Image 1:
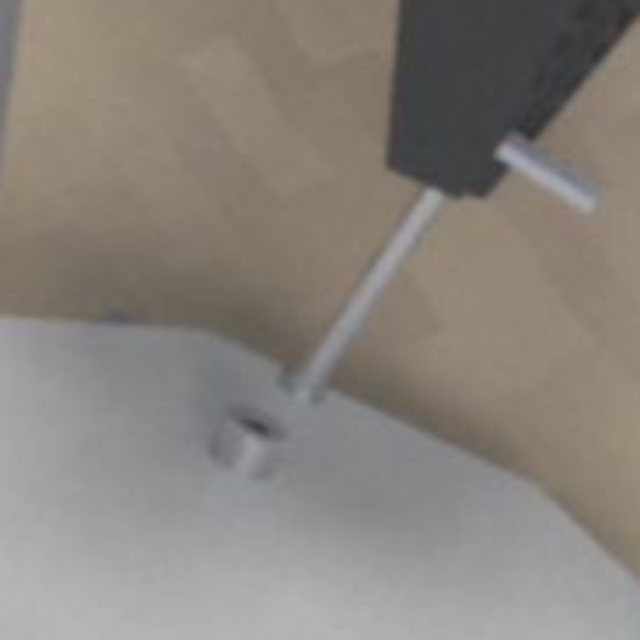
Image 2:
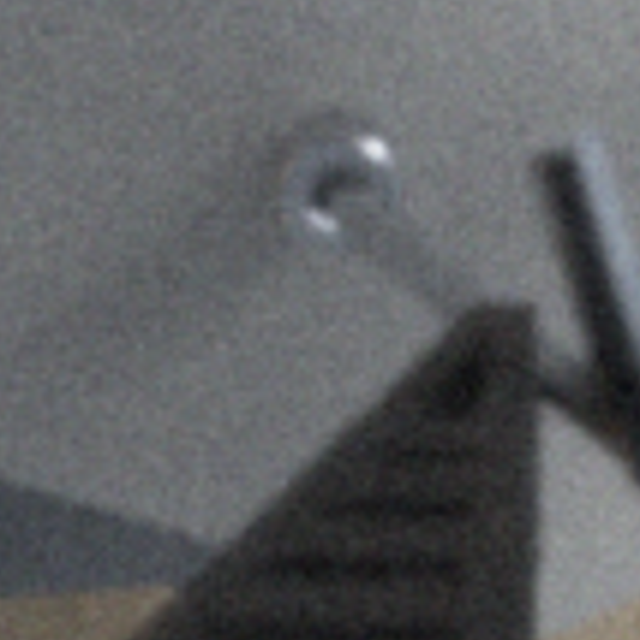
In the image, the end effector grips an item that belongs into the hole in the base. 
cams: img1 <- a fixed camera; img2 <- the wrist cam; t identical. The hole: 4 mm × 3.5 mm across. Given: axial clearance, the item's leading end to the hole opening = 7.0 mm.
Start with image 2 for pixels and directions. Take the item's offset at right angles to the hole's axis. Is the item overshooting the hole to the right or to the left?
right
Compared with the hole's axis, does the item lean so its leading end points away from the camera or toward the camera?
away
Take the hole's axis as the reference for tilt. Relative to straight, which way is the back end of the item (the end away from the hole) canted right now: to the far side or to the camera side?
Camera side
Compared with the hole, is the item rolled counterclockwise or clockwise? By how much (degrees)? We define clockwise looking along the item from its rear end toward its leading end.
Can't tell exactly from this view: probably between 7° clockwise and 22° counterclockwise. A closer look or another angle would help.
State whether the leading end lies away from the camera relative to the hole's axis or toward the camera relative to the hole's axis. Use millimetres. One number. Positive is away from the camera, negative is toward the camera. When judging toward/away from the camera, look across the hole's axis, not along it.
-3
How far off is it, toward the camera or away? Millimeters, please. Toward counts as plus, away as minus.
+3 mm
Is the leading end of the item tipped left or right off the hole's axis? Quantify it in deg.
16° left
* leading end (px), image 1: (304, 383)
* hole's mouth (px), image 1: (258, 424)
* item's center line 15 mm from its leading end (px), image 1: (370, 287)
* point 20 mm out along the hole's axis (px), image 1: (338, 264)
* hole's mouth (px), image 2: (339, 198)
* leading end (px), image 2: (351, 208)
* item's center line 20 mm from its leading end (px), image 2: (483, 309)
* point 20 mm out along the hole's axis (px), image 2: (363, 369)
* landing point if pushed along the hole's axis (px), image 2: (343, 157)
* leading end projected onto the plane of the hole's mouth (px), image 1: (276, 438)
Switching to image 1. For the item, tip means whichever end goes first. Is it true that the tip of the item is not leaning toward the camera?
Yes
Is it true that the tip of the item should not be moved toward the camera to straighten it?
No
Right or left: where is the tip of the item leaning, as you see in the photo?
left
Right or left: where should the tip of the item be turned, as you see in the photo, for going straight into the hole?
right
